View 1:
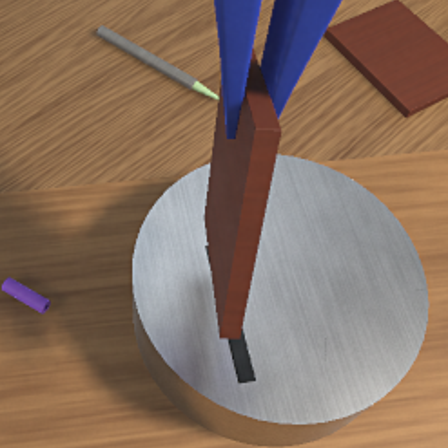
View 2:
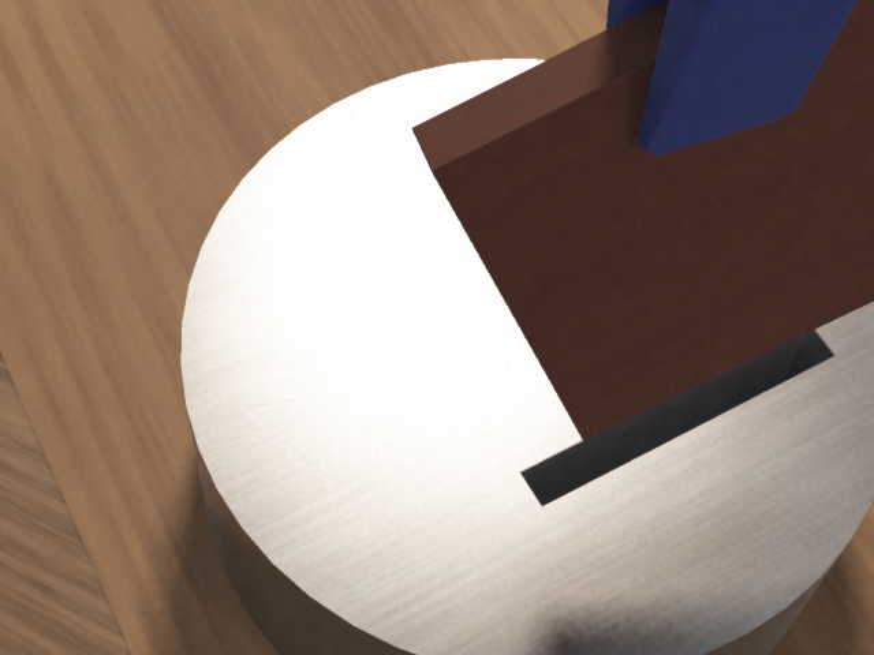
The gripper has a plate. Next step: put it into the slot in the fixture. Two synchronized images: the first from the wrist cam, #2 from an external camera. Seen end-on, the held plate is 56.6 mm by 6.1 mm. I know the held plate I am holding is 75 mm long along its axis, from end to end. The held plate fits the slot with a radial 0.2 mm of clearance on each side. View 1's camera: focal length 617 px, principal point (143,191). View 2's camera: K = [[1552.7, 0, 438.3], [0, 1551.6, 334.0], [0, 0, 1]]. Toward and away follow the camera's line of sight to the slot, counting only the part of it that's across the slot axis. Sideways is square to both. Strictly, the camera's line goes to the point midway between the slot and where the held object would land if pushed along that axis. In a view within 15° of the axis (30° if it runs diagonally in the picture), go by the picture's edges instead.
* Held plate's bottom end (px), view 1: (220,272)
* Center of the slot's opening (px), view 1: (229,309)
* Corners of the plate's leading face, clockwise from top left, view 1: (203,218), (220,218), (239,339), (219,338)
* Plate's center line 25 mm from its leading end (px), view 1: (228,216)
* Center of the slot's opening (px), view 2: (681,411)
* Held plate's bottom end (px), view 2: (758,334)
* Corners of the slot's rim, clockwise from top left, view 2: (520,471), (810,325), (834,355), (542,505)
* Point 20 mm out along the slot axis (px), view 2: (706,349)
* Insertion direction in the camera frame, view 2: [-0.05, 0.51, 0.86]
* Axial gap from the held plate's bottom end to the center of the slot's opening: 35.8 mm
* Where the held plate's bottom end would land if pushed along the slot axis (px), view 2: (707,449)
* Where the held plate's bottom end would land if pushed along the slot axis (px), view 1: (209,311)
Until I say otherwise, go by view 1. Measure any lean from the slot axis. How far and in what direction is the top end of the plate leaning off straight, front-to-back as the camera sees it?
19° away from the camera
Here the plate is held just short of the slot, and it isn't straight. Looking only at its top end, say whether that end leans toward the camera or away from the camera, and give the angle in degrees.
Away from the camera, 19°
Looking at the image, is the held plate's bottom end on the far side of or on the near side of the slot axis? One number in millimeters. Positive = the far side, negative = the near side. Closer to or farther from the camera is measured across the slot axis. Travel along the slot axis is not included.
-3.3
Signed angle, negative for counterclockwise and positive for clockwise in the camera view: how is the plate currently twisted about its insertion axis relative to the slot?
9°
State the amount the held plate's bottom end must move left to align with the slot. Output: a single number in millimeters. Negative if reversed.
-6.8
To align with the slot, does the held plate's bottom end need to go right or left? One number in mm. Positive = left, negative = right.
-6.8
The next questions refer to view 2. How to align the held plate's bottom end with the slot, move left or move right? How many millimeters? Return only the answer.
6.0 mm left
